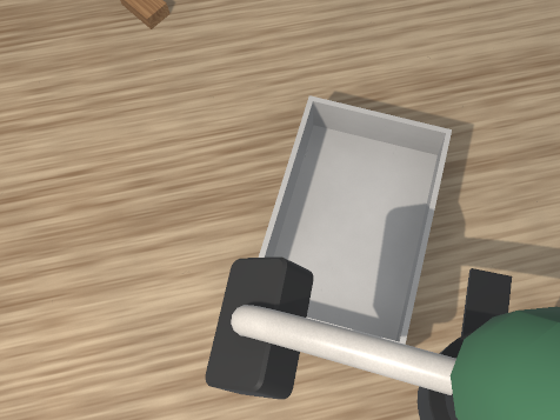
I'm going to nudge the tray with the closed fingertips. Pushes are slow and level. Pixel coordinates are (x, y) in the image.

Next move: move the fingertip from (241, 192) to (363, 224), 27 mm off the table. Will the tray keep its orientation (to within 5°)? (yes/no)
yes
